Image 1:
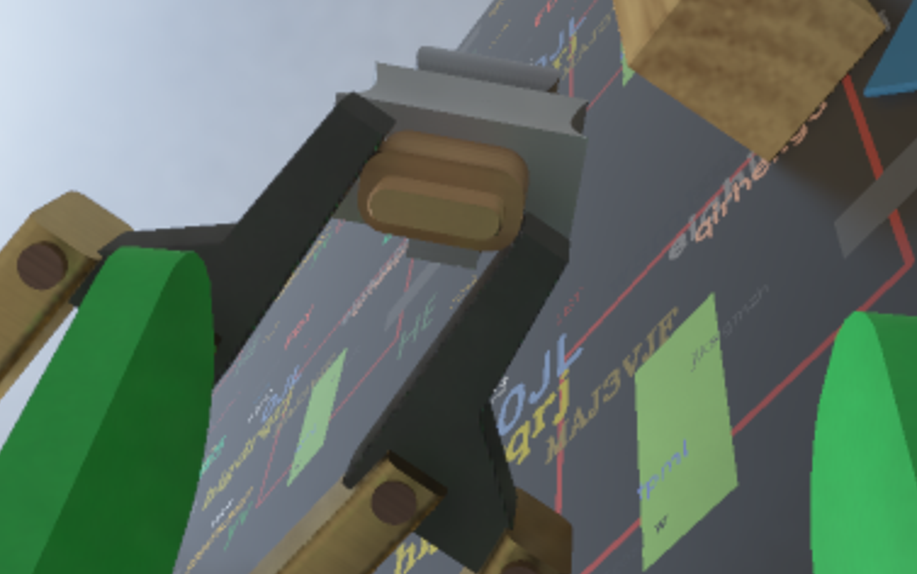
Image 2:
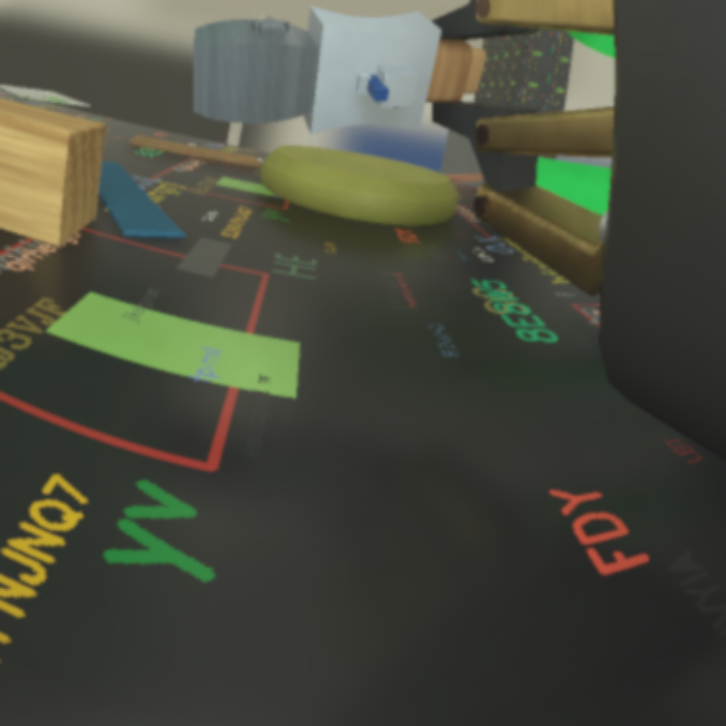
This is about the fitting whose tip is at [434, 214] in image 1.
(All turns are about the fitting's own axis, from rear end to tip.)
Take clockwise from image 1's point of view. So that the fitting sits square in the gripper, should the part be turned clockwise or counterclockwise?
Clockwise
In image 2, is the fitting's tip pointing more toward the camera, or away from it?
Away
